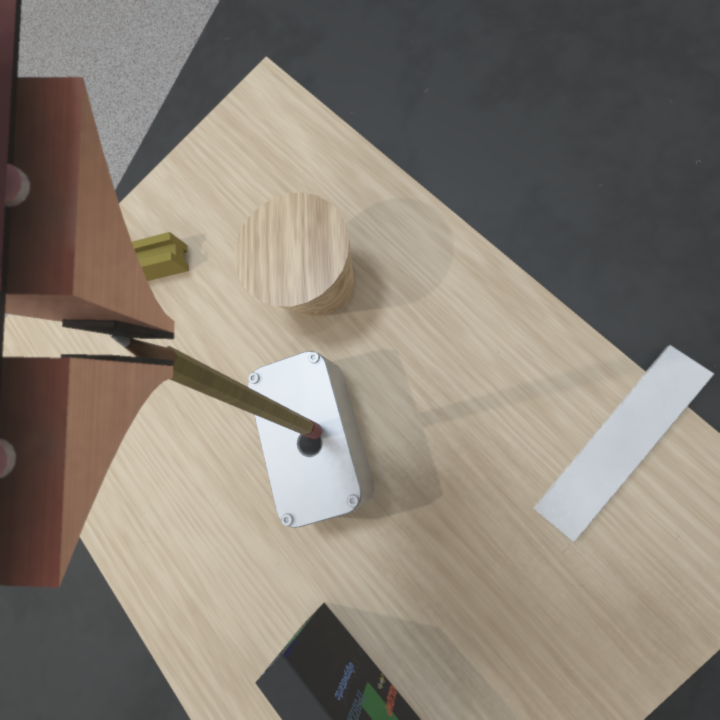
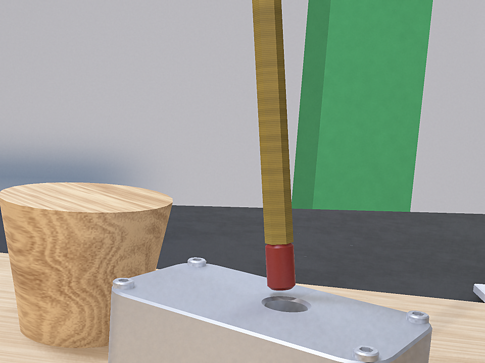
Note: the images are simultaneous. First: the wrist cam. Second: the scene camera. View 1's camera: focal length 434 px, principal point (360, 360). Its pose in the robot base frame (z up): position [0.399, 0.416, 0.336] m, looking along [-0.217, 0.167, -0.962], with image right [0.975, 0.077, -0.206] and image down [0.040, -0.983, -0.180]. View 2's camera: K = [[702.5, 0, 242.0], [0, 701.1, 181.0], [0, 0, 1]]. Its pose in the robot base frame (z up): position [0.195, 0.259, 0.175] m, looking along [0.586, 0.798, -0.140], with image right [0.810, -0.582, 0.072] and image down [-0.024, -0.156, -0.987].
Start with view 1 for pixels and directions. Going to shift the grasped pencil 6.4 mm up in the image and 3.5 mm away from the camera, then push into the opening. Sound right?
Not yet. That move goes the wrong way. Swing the grasped pencil's tail end 8° down in the image and 3° towards the camera, pivoting on its leading end. Shift the grasped pencil 6.4 mm down in the image and 3.5 mm away from the camera. Then slide it straight in.
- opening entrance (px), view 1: (309, 443)
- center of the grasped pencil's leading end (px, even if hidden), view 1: (315, 431)
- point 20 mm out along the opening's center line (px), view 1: (296, 443)
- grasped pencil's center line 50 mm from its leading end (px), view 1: (274, 411)
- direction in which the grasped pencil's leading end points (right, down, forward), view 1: [0.25, 0.31, 0.92]
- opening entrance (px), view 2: (286, 304)
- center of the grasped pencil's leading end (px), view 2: (281, 288)
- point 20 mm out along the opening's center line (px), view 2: (292, 237)
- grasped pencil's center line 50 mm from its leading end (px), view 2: (272, 121)
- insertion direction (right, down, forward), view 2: [-0.07, 0.99, 0.14]
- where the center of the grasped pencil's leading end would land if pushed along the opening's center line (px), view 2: (280, 296)
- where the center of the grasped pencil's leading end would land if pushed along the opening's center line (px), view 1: (316, 431)
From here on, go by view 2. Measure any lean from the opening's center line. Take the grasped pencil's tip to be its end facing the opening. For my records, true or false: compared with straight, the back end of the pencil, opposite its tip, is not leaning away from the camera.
False
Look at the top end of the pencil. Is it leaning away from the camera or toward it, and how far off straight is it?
Away from the camera, 4 degrees
